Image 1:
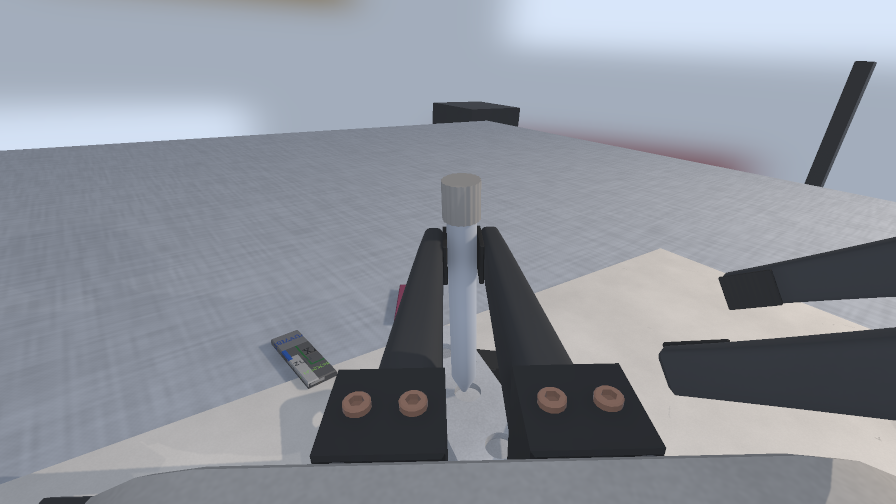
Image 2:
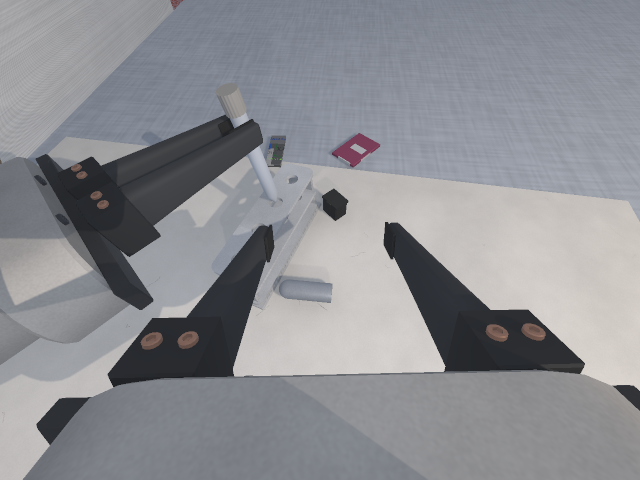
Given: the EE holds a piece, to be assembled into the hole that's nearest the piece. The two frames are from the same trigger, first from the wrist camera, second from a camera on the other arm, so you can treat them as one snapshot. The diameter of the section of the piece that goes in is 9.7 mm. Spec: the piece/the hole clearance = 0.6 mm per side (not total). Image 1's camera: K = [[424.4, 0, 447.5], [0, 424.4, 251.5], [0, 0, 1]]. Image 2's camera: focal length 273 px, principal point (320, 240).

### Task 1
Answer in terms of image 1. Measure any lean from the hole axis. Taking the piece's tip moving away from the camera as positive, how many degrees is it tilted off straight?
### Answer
4°
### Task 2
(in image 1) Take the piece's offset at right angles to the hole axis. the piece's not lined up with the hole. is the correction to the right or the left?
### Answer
to the right
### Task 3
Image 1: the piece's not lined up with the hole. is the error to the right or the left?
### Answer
to the left
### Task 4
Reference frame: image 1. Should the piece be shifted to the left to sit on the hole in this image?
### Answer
No
